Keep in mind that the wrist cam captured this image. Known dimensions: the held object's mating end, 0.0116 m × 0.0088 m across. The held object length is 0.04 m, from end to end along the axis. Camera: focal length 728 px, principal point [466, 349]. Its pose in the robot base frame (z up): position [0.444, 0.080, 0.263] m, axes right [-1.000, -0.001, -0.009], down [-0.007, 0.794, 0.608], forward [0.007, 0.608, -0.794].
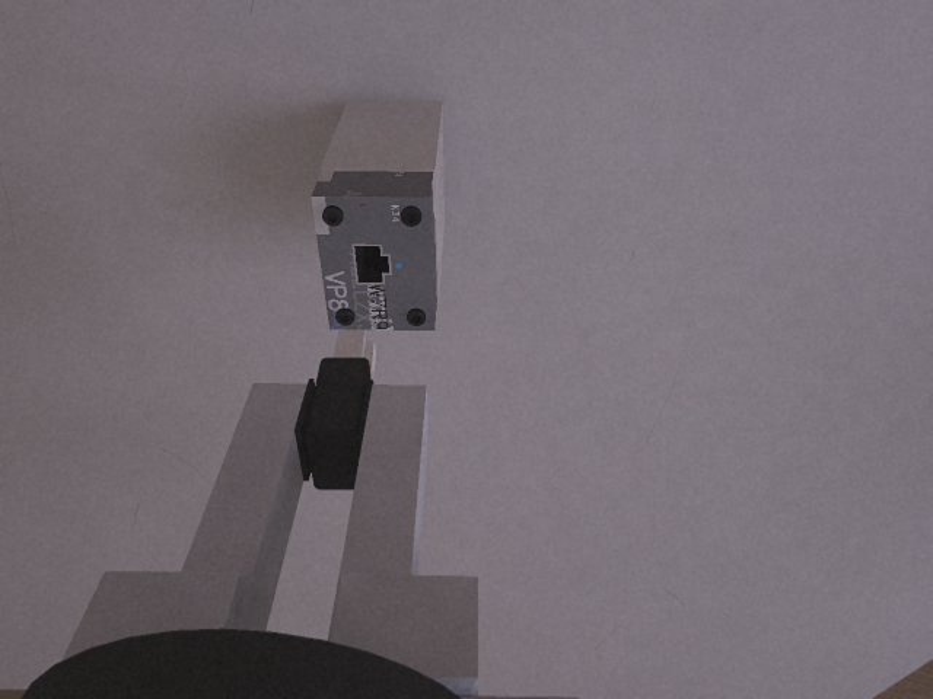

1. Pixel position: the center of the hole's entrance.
[368, 264]
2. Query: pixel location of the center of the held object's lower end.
[353, 347]
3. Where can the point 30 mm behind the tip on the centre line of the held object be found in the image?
[341, 429]
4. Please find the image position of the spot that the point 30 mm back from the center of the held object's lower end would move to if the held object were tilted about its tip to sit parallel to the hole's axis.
[335, 429]
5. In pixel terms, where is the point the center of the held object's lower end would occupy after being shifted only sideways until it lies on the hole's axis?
[352, 338]
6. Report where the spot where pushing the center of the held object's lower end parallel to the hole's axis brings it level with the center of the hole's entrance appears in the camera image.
[369, 273]
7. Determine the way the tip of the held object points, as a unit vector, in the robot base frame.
[0.04, 0.00, -1.00]
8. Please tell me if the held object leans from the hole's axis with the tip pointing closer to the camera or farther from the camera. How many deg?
farther, 1°
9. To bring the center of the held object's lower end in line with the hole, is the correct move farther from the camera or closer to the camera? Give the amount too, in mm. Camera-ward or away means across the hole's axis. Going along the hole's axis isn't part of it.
closer, 3 mm
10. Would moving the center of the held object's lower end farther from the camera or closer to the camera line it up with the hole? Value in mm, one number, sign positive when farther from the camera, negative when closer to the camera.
-3
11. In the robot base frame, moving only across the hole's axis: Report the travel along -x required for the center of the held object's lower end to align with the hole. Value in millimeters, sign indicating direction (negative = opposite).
0
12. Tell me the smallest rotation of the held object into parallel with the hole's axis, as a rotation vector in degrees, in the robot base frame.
[0, 2, 0]
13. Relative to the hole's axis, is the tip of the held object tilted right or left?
left
